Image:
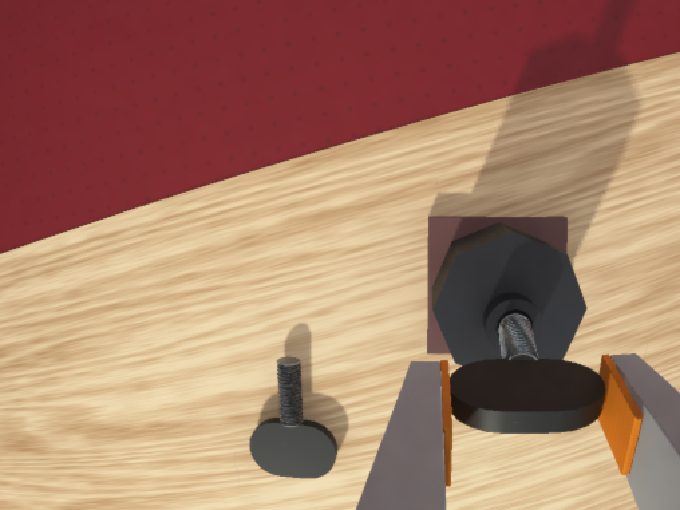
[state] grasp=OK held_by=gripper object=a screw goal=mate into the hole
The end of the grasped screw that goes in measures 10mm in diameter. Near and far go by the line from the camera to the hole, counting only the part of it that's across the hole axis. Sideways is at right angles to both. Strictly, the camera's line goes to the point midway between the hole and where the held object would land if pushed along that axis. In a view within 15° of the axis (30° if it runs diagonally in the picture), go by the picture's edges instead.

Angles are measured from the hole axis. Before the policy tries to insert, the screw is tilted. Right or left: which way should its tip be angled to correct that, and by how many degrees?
Left, 7 degrees
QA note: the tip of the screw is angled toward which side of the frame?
Right
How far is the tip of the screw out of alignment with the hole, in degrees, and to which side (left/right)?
7 degrees, right
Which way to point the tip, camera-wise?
Away from the camera.
